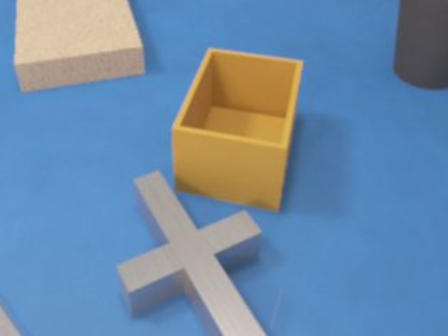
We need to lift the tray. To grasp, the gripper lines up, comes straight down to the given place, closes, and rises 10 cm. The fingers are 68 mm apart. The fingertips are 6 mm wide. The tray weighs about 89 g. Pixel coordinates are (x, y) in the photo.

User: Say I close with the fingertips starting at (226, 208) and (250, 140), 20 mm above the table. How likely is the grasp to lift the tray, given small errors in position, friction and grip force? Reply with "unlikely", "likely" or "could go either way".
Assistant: likely
